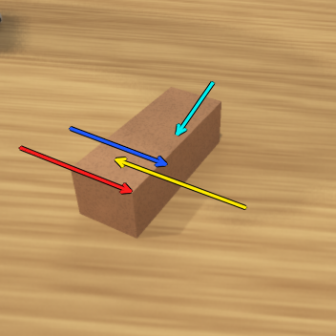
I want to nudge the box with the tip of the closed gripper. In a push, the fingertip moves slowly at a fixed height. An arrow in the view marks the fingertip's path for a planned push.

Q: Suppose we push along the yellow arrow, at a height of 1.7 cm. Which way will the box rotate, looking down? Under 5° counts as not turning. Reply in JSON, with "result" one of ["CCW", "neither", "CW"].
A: {"result": "CW"}
